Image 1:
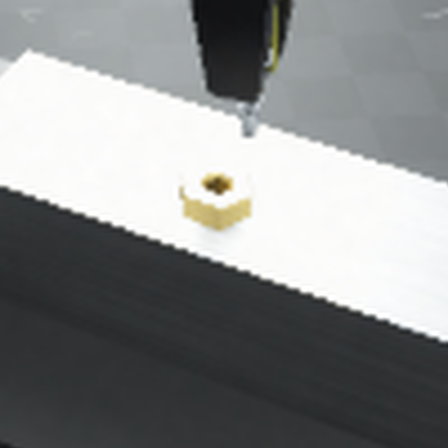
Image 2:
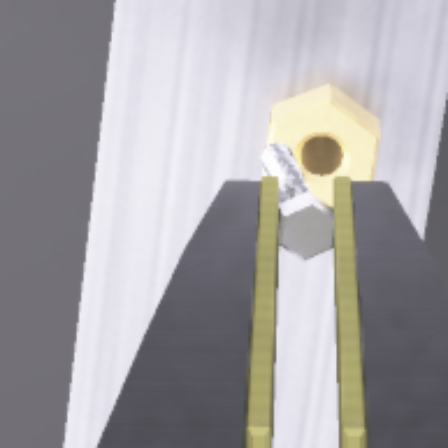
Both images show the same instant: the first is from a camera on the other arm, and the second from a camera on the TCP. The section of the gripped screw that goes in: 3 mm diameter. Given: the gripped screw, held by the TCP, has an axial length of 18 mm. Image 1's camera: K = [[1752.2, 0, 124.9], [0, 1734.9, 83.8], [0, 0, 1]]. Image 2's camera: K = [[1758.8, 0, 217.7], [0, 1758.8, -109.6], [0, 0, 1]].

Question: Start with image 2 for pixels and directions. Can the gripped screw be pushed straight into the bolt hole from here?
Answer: Not yet. Tilt the gripped screw's tail end 9 degrees left and 2 degrees to the far side, pivoting on its tip. Shift the gripped screw 4 mm right and 3 mm to the far side. Then guide it straight in.
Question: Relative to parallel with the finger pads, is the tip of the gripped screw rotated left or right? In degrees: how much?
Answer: Left, 9 degrees
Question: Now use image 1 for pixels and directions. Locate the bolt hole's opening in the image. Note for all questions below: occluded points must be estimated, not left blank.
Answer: [217, 183]
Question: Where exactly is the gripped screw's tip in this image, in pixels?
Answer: [248, 132]
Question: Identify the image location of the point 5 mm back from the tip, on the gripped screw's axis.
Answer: [250, 109]
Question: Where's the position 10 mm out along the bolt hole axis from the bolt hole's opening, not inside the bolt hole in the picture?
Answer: [220, 130]
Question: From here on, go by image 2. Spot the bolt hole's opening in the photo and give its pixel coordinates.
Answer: [321, 158]
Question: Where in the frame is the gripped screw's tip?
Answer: [277, 157]
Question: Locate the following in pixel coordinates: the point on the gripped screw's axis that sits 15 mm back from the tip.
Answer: [303, 219]
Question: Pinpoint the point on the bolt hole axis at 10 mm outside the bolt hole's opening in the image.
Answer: [322, 200]
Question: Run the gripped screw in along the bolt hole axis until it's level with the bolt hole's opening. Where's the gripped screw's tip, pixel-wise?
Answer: [278, 127]
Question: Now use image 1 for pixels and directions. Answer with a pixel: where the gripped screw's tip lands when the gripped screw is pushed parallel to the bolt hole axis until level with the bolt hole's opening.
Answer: [245, 172]
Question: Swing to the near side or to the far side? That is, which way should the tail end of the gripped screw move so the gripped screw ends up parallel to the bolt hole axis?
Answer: Far side
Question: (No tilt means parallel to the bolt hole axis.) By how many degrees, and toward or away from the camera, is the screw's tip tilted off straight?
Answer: 9 degrees, away from the camera.
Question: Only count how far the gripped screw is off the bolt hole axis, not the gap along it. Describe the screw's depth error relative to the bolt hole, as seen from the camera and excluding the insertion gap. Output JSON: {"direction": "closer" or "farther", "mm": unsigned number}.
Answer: {"direction": "farther", "mm": 3}
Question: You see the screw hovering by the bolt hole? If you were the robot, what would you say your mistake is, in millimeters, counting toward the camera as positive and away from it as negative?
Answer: -3 mm
